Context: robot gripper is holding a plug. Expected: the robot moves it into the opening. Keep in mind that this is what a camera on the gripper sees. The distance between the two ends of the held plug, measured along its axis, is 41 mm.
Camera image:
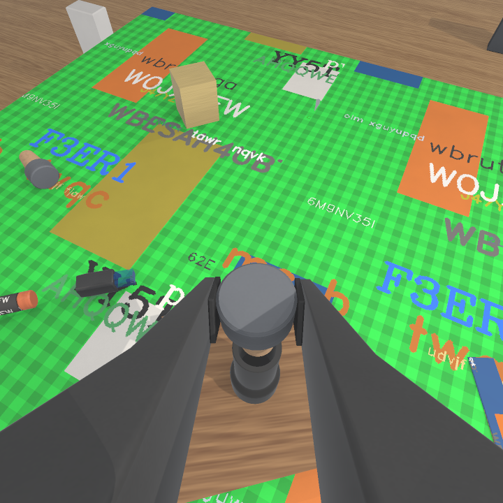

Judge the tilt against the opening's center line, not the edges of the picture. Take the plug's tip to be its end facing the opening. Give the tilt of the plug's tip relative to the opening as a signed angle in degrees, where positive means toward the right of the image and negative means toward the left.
+2°
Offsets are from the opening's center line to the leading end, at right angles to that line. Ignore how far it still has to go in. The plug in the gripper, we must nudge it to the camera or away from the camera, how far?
Away from the camera, 4.8 mm.
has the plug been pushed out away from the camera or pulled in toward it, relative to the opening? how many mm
pulled in toward the camera, 4.8 mm
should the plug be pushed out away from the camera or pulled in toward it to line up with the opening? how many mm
pushed out away from the camera, 4.8 mm
